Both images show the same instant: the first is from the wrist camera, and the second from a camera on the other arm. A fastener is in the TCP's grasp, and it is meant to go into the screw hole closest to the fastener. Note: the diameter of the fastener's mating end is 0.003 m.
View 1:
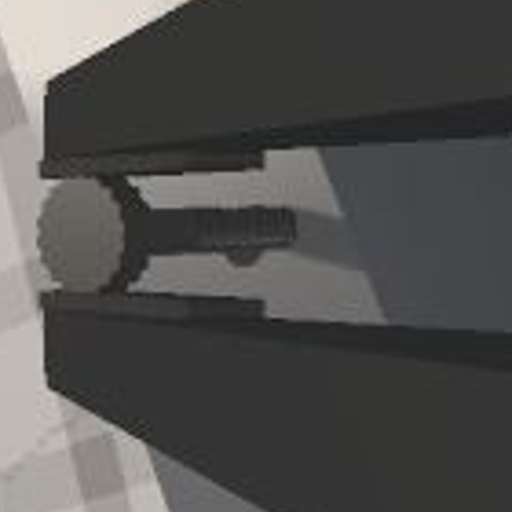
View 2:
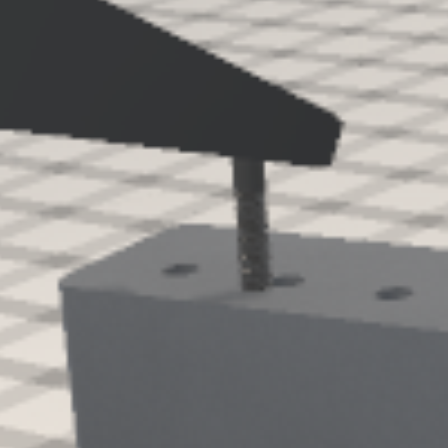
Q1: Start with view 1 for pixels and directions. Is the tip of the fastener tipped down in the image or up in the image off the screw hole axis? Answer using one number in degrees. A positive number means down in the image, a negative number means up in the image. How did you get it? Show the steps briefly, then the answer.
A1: Tip at (281, 227)
10 mm back along its center line: (172, 231)
If it were straight, that would be at (178, 227)
The difference has a component of 4.1 px down in the image
At about 16.4 px/mm, that's 4.1 / 16.4 = 0.2 mm
Its tail end leans asin(0.2 / 10) = 1° that way, so its tip points up in the image
Final answer: -1

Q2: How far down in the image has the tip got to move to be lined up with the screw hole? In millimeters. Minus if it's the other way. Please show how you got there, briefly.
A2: Tip at (281, 227), screw hole at (242, 239)
Gap along the axis ≈ 0.4 mm
Pushed straight in, it lands at (285, 227)
Its miss has a component of 11.8 px up in the image
Scale that way ≈ 15.58 px/mm
Offset = 11.8 / 15.58 = 0.8 mm
Final answer: +0.8

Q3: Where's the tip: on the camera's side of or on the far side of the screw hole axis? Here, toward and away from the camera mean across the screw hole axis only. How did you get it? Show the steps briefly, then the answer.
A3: View 1: tip at (281, 227), screw hole at (242, 239)
View 2: tip at (256, 287), screw hole at (284, 281)
Let g be the gap along the axis, d the offset away from view 1's camera, and s the offset downward in view 1
s ≈ -0.8 mm
In view 1 it looks -2.4 mm out along the axis: 0.62 g + 0.79 d = -2.4
In view 2 it looks -0.3 mm out along the axis: 0.96 g + 0.14 d + 0.25 s = -0.3
Solving: g = 0.4 mm, d = -3.3 mm
Final answer: Camera's side
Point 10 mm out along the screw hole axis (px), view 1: (140, 239)
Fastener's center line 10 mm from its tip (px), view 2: (249, 178)
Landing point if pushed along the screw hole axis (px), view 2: (257, 291)

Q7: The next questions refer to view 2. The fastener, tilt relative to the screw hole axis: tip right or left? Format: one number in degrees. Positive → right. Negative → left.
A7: -1

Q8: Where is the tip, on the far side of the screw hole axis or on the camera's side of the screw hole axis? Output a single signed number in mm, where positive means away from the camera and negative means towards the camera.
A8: -2.2
